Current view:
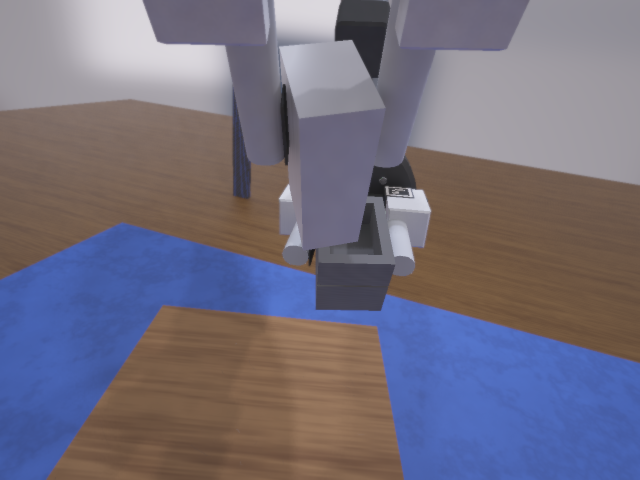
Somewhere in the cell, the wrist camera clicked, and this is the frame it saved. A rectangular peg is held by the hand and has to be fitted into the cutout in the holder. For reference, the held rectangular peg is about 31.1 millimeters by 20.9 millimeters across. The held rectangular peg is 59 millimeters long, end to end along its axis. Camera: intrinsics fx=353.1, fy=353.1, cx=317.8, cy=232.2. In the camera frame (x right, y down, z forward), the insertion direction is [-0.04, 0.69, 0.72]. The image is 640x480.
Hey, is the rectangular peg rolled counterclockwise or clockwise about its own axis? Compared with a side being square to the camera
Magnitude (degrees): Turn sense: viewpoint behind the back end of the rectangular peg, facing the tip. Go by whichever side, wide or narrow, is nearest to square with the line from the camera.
Counterclockwise, 14°
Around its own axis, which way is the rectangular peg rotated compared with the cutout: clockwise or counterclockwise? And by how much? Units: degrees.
Counterclockwise, 12°
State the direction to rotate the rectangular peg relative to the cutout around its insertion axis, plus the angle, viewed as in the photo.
clockwise, 12°
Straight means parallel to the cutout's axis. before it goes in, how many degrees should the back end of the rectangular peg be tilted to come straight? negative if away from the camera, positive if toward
-10°
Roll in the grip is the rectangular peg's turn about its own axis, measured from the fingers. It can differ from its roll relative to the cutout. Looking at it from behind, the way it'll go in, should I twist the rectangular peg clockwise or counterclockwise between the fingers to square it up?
clockwise
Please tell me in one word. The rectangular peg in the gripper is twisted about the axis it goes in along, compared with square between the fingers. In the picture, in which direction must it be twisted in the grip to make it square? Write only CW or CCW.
CW
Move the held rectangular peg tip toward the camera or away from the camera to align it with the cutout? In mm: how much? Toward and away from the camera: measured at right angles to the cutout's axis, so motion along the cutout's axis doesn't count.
Away, 8.0 mm
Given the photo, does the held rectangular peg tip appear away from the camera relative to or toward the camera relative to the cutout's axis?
Toward
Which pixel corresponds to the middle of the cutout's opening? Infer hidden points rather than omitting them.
(353, 226)
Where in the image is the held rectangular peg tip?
(321, 213)
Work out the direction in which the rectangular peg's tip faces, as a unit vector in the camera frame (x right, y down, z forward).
[-0.02, 0.56, 0.83]
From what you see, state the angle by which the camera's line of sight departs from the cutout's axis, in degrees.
45°
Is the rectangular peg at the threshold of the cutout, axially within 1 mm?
No
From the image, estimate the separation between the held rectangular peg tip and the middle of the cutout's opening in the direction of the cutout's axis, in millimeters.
13.5 mm
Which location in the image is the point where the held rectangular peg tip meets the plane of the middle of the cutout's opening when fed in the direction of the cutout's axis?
(320, 236)
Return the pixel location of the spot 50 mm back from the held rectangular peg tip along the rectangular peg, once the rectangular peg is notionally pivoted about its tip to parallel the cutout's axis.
(329, 88)
